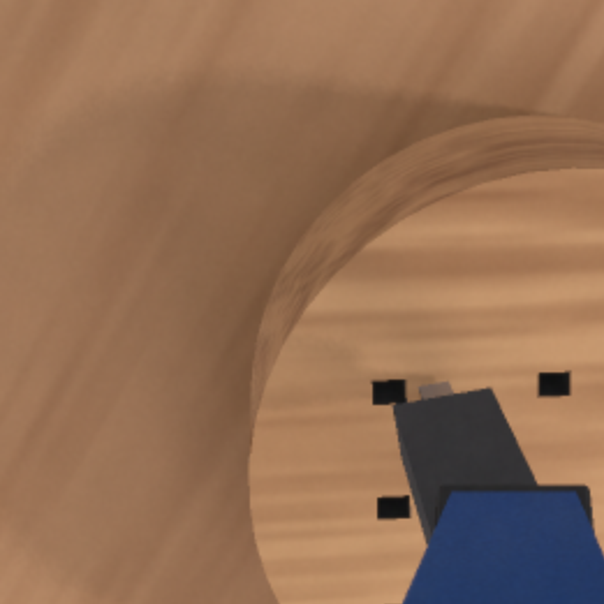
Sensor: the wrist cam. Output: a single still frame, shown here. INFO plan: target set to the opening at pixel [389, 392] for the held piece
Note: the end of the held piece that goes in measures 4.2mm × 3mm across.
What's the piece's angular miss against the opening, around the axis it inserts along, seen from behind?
7 degrees counterclockwise

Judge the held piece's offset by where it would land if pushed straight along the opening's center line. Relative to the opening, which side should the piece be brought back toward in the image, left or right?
Left

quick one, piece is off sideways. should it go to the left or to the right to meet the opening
to the left

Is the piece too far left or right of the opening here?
right

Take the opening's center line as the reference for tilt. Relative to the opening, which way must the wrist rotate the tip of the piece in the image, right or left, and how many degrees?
Right, 2 degrees

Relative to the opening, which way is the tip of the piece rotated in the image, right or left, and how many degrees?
Left, 2 degrees

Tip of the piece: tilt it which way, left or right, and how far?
2° to the right
